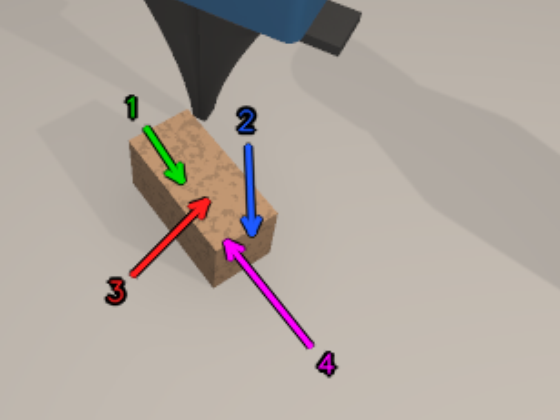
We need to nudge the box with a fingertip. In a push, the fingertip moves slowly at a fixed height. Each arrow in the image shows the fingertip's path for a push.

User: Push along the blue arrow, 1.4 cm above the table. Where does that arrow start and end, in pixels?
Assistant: From [248, 146] to [252, 233]

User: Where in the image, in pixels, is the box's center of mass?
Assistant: [200, 197]

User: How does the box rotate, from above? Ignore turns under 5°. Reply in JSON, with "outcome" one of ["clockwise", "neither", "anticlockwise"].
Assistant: {"outcome": "clockwise"}
